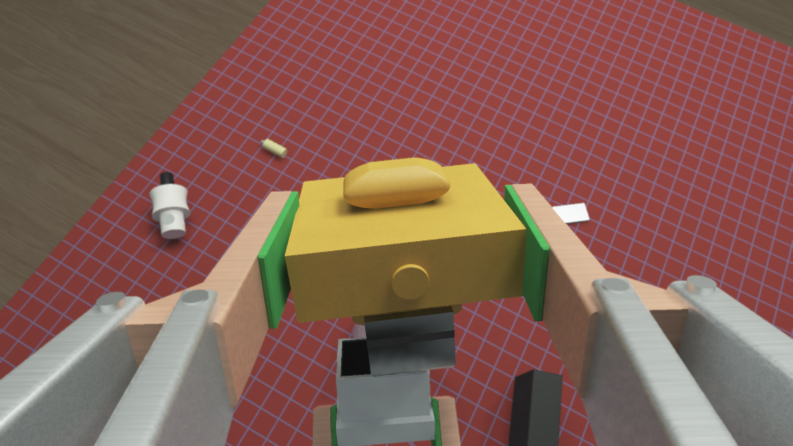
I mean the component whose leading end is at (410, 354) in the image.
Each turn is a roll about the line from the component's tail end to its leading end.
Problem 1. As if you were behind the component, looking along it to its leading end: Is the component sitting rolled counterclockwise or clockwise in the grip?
Counterclockwise
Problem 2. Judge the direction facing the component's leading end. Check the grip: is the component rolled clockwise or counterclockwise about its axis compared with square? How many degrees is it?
Clockwise, 5 degrees
